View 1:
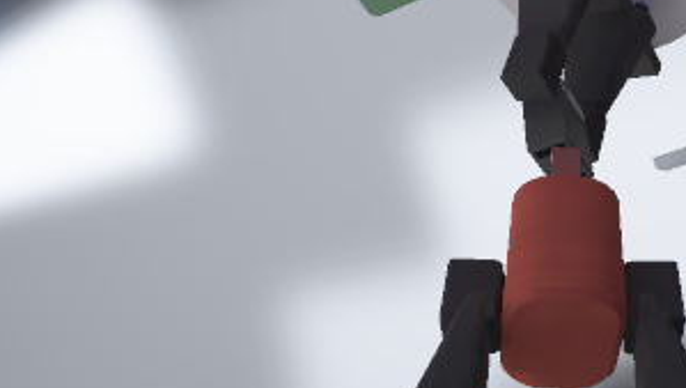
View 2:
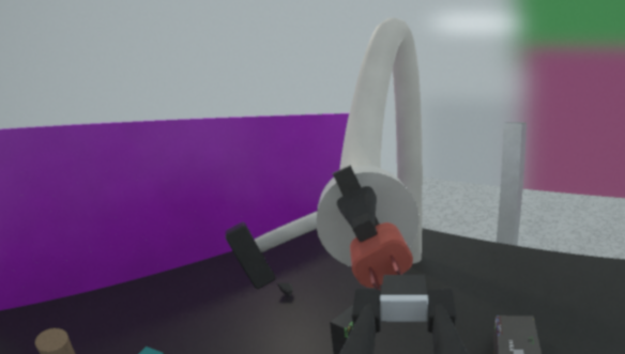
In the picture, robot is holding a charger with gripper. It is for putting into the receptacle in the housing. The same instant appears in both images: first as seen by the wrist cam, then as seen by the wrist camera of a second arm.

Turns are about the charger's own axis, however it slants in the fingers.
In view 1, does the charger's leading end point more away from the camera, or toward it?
away
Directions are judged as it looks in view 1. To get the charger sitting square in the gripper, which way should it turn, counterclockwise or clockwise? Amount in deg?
3.9 deg counterclockwise
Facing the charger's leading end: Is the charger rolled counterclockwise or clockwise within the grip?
counterclockwise
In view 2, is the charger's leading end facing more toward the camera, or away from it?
toward
